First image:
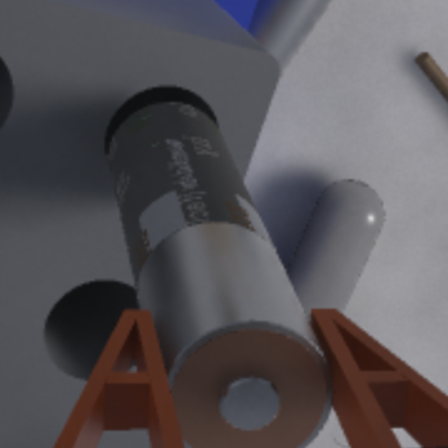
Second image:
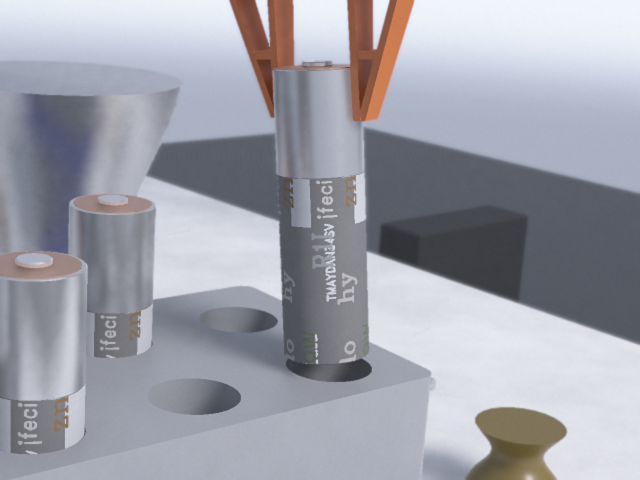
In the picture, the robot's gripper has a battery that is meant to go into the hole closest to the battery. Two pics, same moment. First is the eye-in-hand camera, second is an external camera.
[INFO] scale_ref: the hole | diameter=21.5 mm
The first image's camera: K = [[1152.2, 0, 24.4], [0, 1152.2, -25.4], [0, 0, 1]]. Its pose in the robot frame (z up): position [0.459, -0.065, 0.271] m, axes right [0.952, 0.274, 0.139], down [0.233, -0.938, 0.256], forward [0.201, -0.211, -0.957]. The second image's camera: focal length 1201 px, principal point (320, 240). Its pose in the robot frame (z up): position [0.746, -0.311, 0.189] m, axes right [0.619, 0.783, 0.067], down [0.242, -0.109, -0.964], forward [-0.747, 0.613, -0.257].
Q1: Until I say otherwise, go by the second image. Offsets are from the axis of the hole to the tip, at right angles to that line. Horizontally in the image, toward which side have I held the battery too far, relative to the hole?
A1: The left.

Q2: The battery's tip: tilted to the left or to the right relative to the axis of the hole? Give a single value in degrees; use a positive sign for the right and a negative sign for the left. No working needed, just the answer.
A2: 6

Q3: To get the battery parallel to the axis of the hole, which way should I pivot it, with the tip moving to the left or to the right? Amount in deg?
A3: Left, 6°

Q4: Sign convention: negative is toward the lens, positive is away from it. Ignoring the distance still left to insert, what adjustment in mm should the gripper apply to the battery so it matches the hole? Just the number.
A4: 1

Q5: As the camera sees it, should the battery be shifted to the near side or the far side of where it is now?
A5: the far side

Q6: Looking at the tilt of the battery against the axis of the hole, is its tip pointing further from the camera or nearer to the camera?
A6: Nearer
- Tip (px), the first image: (166, 156)
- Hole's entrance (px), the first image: (162, 141)
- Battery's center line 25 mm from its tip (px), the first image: (189, 222)
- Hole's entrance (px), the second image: (329, 365)
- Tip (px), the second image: (326, 353)
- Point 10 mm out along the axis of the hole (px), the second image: (331, 327)
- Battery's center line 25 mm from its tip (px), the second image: (323, 253)
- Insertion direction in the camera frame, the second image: [-0.07, 0.96, 0.26]
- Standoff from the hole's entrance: 4 mm
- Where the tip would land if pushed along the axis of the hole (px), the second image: (325, 367)
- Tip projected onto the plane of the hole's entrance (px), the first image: (161, 147)

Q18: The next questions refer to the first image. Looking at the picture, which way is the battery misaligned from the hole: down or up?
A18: Down

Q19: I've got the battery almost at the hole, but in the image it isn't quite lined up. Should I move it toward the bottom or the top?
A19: top
